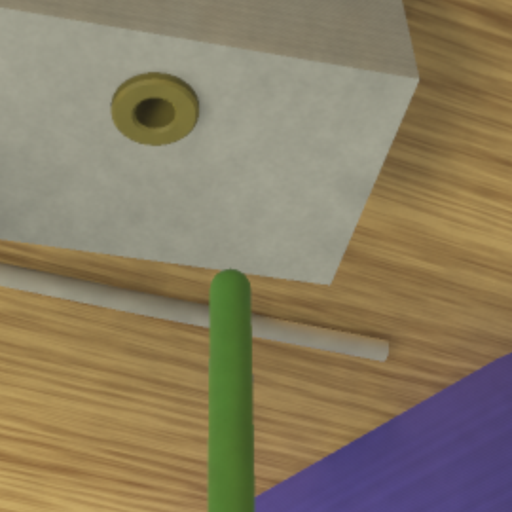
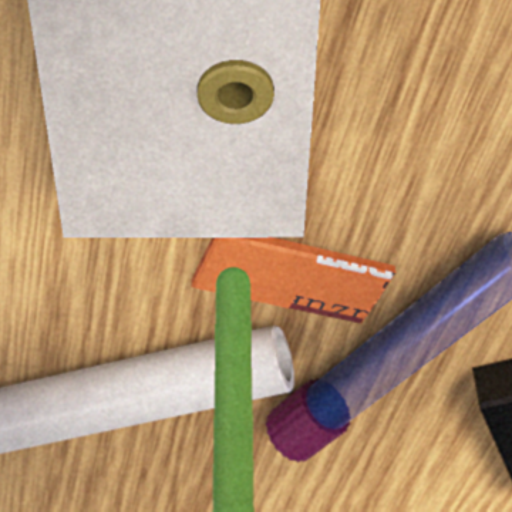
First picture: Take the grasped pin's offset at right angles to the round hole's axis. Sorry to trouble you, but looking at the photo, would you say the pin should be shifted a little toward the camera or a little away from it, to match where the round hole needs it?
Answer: toward
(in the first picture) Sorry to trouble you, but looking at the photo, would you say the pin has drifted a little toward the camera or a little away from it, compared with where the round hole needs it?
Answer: away
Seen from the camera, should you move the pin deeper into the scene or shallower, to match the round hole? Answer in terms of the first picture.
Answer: Shallower
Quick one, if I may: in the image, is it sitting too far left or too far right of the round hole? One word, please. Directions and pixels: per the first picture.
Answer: right
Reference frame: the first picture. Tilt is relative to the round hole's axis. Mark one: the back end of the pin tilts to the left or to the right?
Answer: left
